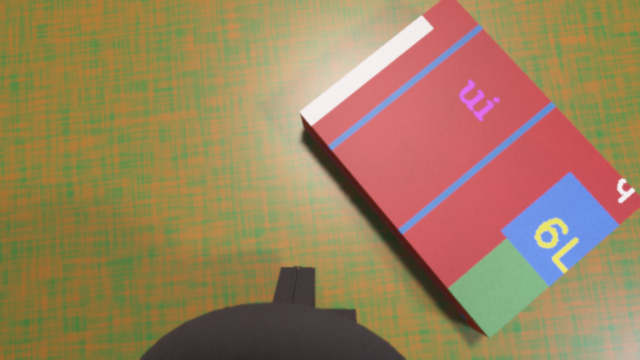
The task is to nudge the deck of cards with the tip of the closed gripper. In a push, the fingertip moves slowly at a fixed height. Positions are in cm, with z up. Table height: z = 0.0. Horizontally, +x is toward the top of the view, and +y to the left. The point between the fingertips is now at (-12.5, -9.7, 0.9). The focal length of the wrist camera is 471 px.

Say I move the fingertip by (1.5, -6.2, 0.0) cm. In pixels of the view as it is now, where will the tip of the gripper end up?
(497, 249)

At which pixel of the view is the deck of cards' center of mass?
(460, 161)

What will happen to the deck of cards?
It slides, and turns counterclockwise by about 30° (seen from above).

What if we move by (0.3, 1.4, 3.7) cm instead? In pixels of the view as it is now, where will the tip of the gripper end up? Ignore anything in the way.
(229, 300)
